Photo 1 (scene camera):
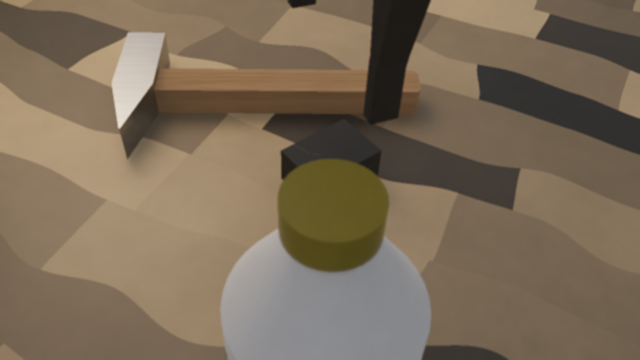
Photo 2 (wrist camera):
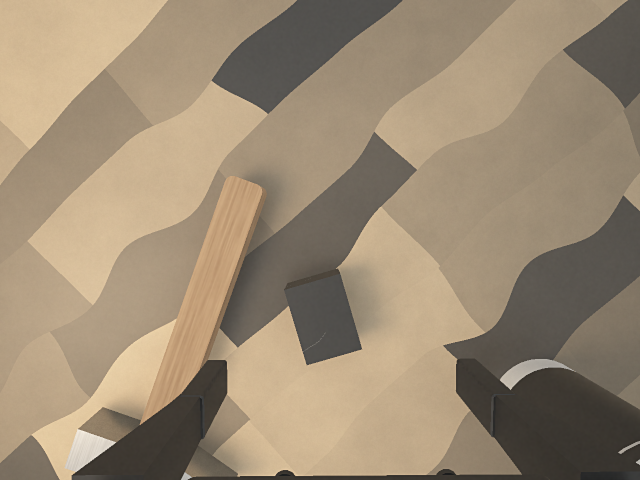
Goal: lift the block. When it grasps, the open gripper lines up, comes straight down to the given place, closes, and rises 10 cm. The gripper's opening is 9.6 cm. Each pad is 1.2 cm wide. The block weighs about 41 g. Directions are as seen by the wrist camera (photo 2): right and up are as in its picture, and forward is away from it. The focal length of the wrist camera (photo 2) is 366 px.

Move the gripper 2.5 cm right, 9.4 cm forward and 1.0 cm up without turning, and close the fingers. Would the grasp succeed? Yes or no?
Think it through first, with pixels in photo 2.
Open fingertips: (300, 310) and (441, 310)
Their height above the table: 0.7 cm
Way in: a finger hits the block at (297, 306).
Answer: No
